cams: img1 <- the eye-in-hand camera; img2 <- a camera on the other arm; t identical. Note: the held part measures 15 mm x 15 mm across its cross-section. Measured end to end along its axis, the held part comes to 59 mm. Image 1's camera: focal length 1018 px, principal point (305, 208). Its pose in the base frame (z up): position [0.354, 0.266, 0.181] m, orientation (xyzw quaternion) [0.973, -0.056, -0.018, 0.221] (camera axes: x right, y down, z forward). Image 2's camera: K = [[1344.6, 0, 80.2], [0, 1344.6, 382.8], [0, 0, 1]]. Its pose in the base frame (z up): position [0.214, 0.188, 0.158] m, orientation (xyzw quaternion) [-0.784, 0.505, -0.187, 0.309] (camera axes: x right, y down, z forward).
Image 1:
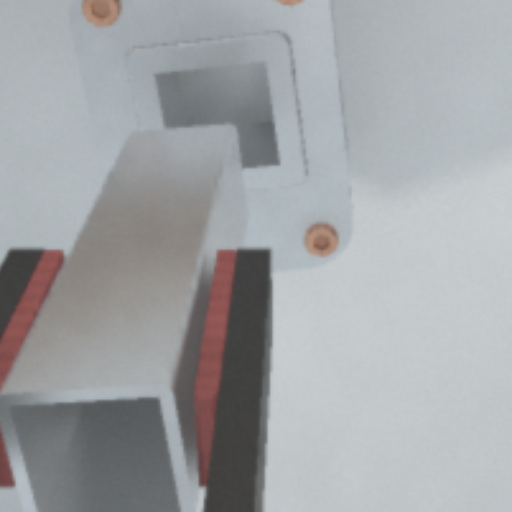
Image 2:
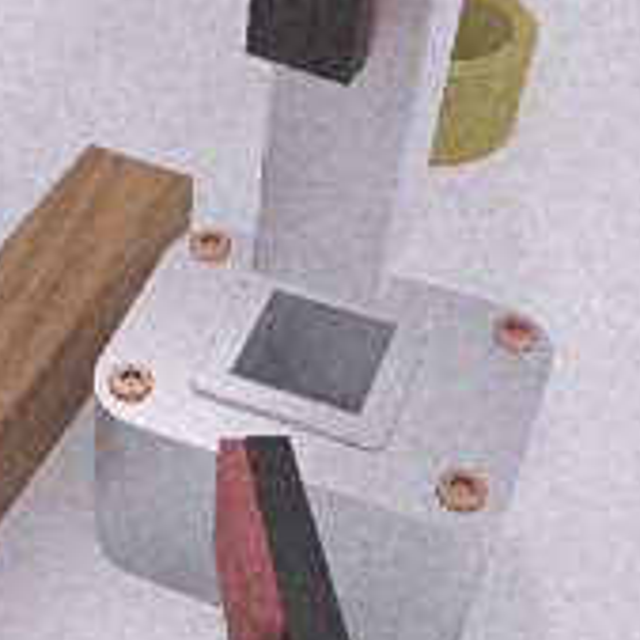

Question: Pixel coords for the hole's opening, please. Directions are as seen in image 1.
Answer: (218, 120)
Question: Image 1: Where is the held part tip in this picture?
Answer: (188, 178)
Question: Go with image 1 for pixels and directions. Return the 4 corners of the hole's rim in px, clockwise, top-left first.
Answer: (154, 73), (265, 61), (280, 165), (173, 176)
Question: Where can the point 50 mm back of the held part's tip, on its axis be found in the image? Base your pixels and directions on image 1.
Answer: (118, 397)
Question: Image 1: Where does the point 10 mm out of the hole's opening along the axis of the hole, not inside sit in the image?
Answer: (212, 144)
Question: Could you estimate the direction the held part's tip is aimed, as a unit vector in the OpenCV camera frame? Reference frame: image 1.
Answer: [0.03, -0.43, 0.90]
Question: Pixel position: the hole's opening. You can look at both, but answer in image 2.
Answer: (314, 349)
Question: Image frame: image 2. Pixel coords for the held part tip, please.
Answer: (333, 248)
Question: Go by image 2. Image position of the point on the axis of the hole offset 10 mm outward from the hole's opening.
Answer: (323, 292)
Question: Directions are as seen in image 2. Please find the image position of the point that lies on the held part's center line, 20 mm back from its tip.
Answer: (355, 107)
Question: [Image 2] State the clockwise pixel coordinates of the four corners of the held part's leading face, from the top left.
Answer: (294, 192), (415, 227), (375, 310), (248, 271)
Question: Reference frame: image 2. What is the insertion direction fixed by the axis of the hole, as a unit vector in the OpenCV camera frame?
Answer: [0.02, 0.67, 0.74]
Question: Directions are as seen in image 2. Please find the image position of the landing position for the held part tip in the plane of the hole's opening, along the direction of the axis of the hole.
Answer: (314, 364)
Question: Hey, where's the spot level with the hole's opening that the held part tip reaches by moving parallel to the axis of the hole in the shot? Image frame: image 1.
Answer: (202, 127)
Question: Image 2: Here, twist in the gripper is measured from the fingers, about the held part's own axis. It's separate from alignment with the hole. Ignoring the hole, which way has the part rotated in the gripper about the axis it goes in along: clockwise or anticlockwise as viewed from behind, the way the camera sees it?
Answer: anticlockwise
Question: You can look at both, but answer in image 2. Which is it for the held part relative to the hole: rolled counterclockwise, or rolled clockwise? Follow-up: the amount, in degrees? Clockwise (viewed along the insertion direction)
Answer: clockwise, 1 degree
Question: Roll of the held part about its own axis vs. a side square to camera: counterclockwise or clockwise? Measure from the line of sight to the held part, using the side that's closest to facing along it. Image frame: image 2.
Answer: clockwise
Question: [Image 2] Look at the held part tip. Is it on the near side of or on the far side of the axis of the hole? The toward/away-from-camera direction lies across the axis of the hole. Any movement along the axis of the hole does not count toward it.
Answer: near side
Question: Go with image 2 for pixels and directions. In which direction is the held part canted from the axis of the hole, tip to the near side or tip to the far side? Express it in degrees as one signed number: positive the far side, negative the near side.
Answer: 1
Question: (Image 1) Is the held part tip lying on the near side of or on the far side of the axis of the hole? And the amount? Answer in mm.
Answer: far side, 2 mm
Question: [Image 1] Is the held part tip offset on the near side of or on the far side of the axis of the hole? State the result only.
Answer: far side
